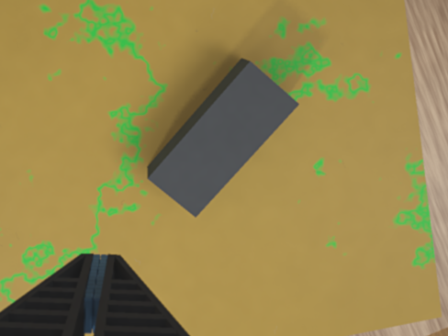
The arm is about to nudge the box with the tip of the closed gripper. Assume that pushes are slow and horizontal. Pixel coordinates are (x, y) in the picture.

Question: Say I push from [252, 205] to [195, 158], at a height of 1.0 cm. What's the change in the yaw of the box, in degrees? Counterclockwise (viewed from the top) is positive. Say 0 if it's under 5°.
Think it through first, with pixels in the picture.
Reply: In the picture, it goes mostly left.
The center of mass is at [218, 137].
The push's line passes below the center of mass.
Pushing left, below the center of mass, turns it clockwise.
Answer: -34
